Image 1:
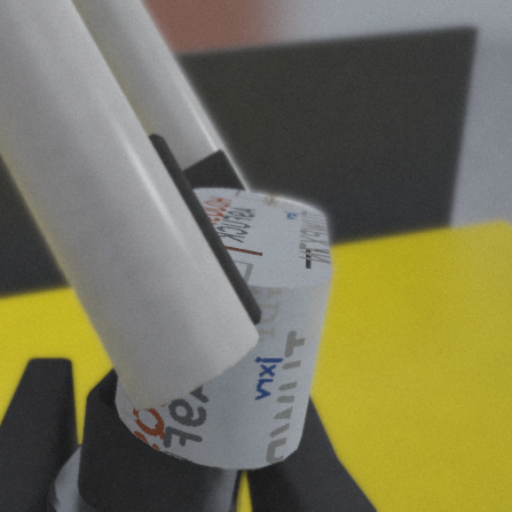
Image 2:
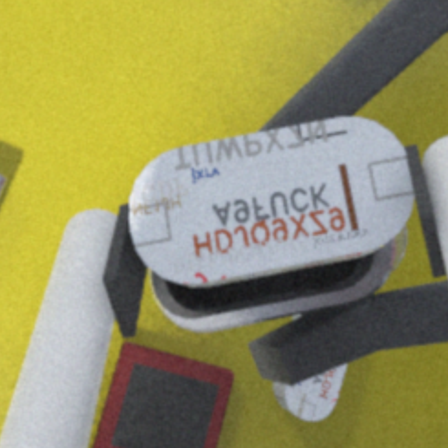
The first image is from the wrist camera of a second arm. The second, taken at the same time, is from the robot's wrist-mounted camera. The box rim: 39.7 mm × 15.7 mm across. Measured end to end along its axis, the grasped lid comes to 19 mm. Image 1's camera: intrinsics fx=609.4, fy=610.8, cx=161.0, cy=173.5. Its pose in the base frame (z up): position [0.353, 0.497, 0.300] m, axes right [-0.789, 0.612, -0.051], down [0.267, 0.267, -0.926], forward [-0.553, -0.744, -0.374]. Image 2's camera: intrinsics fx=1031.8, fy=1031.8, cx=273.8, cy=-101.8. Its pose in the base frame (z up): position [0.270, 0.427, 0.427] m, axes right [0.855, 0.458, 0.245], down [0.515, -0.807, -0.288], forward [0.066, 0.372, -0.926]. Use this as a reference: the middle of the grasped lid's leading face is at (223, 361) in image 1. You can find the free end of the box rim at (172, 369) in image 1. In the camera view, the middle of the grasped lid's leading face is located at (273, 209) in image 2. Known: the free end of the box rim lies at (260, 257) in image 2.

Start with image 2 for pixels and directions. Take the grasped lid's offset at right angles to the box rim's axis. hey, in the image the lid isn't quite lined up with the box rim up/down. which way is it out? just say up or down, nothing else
up
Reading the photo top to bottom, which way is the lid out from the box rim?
Toward the top
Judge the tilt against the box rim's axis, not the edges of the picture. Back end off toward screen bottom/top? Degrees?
Toward screen top, 5°
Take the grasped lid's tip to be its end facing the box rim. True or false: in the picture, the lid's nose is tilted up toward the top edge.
False
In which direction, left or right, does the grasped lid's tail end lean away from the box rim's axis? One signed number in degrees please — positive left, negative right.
-8
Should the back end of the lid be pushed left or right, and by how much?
Left, 8°
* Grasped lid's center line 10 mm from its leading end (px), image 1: (234, 289)
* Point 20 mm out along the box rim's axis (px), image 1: (186, 227)
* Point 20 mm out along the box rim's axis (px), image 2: (239, 263)
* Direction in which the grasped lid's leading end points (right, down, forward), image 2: [0.01, 0.37, 0.93]
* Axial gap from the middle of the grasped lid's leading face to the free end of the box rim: 3.7 mm
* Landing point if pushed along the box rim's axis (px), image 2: (276, 209)
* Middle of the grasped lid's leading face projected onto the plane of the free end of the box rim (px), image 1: (220, 389)
